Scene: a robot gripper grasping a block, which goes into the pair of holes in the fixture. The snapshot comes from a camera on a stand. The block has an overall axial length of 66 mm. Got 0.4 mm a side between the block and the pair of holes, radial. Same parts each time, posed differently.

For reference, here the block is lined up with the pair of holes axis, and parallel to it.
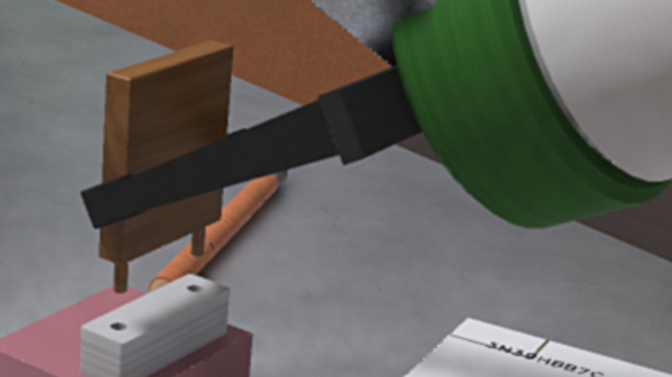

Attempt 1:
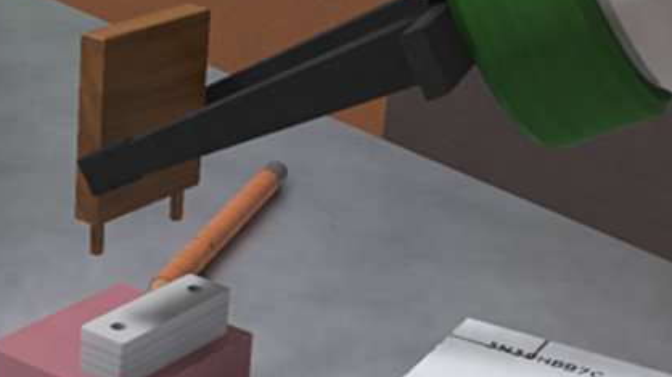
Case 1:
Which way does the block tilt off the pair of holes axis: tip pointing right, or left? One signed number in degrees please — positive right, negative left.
0

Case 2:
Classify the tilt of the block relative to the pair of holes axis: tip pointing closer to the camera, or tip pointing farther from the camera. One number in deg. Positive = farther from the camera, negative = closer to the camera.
0

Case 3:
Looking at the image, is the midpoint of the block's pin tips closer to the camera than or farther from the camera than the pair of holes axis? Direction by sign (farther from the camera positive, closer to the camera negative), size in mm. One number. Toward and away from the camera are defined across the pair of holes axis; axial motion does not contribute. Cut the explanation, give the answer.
5

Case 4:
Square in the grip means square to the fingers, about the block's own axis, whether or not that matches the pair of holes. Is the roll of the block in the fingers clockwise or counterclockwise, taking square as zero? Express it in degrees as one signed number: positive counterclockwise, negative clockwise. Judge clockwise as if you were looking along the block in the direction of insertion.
-16

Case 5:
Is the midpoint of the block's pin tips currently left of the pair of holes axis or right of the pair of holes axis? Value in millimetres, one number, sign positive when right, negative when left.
-7

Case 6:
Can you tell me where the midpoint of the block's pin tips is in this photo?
(137, 236)

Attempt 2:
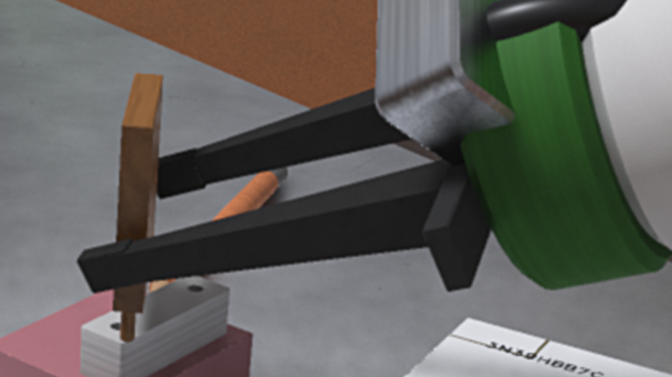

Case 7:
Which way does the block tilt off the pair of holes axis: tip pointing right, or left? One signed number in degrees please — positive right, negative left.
0

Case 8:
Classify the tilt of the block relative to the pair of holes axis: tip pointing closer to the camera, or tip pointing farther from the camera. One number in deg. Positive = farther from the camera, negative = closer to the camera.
0

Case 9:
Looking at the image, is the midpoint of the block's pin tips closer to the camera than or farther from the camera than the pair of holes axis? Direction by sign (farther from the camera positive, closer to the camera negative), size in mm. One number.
-8

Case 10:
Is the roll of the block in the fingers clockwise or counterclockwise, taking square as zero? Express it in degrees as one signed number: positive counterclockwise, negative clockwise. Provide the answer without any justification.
16

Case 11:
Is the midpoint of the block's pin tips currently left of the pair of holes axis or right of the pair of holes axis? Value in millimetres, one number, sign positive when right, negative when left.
-7

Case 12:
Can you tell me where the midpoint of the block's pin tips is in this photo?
(131, 312)

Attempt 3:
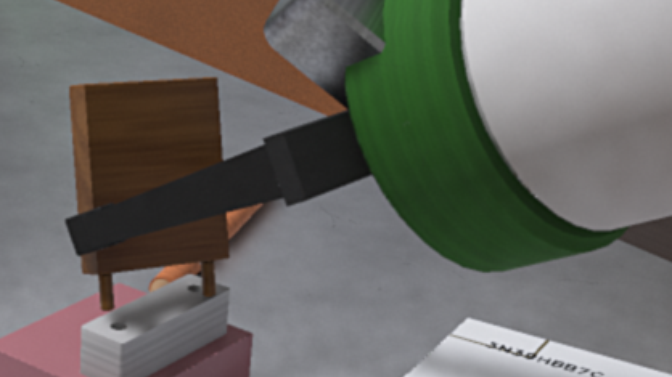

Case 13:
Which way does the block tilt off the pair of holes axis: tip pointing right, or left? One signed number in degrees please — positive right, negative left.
7

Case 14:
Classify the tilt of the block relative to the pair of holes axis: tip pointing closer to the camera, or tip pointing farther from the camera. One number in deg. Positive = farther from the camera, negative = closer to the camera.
-19

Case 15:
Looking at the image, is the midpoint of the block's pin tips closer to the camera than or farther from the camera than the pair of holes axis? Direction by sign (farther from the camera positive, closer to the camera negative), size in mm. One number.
-2

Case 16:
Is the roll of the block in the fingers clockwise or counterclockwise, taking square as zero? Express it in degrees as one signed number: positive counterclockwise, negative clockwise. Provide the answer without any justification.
-11

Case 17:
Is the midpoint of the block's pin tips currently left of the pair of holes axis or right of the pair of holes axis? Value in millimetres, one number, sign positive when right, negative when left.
0

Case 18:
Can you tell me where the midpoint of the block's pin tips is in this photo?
(159, 303)

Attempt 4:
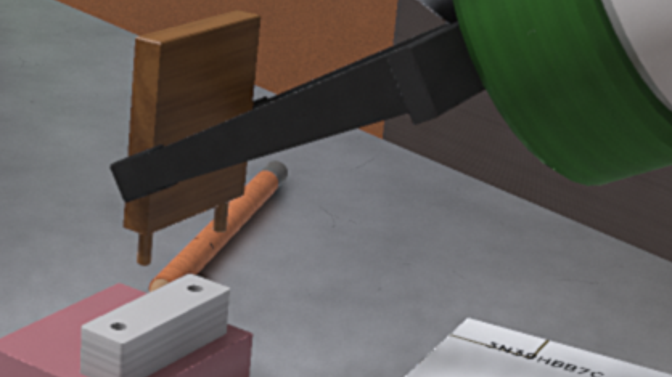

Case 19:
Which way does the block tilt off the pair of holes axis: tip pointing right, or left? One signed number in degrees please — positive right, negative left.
-1

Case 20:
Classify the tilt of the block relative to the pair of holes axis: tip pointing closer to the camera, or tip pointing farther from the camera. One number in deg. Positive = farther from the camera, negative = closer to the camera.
-1

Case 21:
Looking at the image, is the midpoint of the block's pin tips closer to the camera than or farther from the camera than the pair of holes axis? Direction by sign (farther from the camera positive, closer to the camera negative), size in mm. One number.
-4

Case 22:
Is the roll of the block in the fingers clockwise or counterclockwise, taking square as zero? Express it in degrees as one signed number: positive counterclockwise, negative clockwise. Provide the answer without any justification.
-3

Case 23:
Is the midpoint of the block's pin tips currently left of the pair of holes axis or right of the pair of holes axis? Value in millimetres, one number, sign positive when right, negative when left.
6

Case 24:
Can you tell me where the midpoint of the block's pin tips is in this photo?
(182, 247)

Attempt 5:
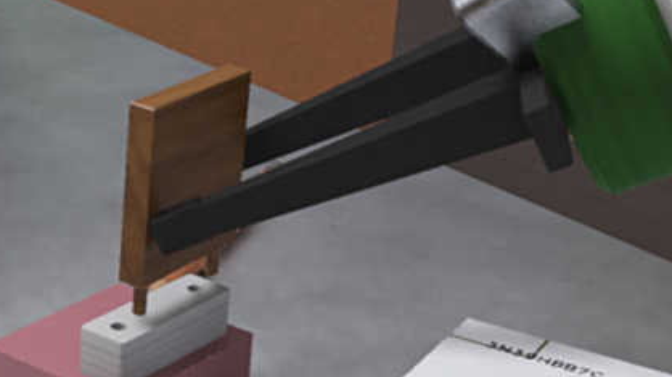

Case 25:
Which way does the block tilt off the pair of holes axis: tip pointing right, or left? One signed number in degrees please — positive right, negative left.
-1

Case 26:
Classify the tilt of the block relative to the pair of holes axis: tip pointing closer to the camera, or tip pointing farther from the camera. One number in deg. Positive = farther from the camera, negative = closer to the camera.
2

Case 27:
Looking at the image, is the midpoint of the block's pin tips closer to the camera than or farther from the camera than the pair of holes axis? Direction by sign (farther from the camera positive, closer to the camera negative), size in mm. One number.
4

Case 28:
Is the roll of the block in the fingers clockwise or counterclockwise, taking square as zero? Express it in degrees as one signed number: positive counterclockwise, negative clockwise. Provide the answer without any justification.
-27

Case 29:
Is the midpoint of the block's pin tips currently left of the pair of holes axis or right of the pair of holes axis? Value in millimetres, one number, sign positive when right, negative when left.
5

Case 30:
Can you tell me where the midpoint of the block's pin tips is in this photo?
(176, 293)

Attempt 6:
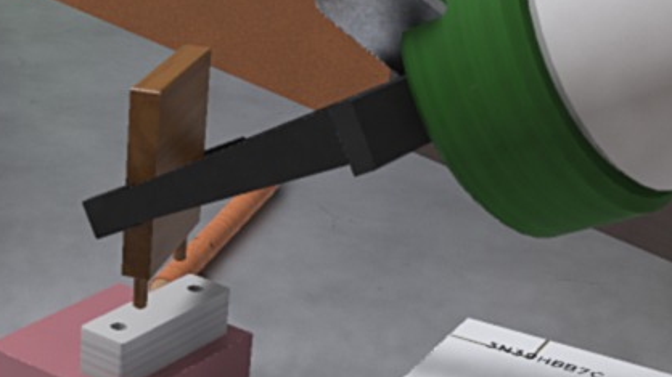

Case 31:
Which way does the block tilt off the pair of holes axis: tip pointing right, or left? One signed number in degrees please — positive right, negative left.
0

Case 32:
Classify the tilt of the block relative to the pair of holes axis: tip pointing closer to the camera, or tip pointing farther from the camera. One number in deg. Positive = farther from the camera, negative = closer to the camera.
0

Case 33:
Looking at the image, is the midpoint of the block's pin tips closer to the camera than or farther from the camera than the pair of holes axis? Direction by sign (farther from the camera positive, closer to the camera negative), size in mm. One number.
-4

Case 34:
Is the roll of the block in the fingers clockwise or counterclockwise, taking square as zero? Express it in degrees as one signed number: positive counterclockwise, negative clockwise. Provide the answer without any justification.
18

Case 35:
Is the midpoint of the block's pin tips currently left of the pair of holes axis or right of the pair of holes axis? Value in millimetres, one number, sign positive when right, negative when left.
0

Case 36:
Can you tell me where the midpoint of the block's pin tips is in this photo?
(160, 282)

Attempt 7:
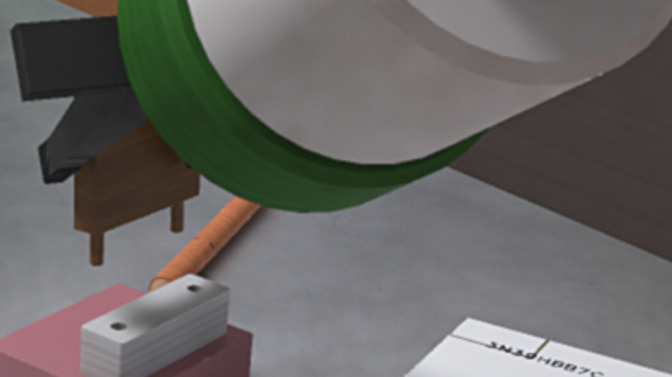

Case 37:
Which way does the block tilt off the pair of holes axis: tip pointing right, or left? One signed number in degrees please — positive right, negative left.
2

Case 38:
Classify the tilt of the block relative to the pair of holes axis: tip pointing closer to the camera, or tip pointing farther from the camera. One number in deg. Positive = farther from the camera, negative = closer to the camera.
-2

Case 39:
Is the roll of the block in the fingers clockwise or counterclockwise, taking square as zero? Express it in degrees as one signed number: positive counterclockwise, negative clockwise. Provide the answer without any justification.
29

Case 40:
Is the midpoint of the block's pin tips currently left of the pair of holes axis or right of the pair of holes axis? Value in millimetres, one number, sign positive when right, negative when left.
-7

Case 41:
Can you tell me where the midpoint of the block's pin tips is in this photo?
(137, 247)
